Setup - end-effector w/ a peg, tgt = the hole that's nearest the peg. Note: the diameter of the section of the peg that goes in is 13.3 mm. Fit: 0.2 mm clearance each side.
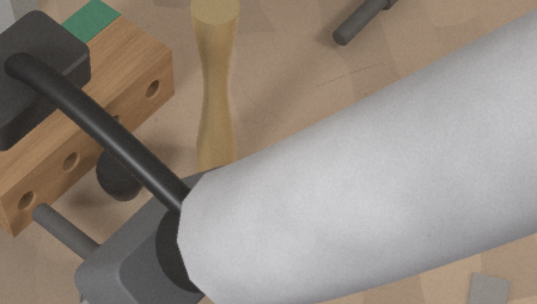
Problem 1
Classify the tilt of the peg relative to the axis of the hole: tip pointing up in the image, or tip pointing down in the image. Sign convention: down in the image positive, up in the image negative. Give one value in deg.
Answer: 0.0
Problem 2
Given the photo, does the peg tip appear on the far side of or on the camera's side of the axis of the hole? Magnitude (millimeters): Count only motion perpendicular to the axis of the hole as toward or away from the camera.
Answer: Camera's side, 0.1 mm
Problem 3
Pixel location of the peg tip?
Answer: [38, 210]
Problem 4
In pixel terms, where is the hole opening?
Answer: [26, 201]
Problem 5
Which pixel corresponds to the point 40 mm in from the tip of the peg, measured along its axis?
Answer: [84, 246]
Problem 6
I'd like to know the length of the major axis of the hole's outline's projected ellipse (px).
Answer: 22 px
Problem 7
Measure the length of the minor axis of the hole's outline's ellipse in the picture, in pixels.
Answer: 11 px
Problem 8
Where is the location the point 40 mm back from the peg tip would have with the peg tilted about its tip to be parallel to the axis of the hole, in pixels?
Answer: [84, 246]
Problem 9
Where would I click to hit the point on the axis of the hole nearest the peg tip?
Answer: [38, 210]
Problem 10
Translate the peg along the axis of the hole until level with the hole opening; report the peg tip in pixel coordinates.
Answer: [26, 201]
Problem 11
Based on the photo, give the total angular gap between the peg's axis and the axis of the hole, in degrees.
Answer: 0.0°
